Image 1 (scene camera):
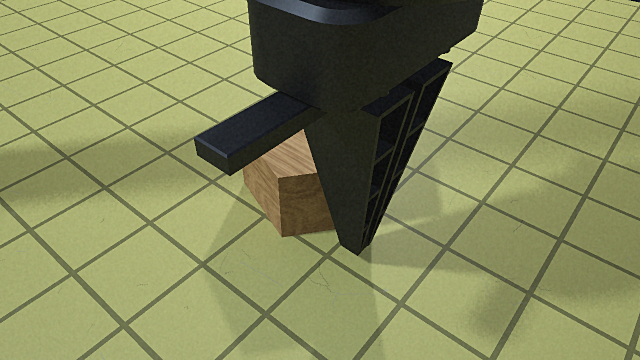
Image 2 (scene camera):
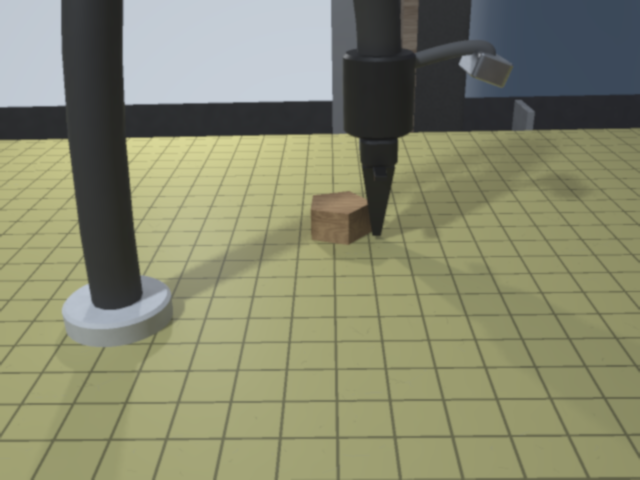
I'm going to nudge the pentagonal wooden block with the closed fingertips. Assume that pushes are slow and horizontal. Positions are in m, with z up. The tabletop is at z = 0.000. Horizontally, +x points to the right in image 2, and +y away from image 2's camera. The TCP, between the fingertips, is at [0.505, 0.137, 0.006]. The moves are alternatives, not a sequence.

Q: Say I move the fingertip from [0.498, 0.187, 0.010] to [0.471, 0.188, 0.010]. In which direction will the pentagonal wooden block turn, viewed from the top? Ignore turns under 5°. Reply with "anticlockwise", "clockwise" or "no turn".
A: anticlockwise

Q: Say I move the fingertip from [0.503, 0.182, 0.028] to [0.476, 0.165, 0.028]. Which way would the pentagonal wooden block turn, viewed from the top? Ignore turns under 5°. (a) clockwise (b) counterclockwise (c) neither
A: c

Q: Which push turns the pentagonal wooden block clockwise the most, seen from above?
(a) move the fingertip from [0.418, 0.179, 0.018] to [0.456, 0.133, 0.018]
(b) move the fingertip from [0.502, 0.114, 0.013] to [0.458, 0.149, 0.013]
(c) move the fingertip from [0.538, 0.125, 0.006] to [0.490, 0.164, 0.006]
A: (b)

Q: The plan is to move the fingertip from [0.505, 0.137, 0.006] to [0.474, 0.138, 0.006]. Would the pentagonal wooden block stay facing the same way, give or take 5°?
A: No

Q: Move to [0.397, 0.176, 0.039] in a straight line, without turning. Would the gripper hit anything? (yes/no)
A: yes

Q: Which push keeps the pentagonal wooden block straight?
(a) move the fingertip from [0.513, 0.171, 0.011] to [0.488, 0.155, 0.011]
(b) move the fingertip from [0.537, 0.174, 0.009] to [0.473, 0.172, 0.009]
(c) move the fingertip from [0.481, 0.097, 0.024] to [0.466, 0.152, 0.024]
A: (c)

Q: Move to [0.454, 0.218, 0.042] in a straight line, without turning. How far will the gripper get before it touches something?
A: About 0.003 m

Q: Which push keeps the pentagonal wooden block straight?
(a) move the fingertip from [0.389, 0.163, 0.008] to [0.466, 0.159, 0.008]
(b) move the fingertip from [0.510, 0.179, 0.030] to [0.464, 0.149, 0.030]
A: (a)
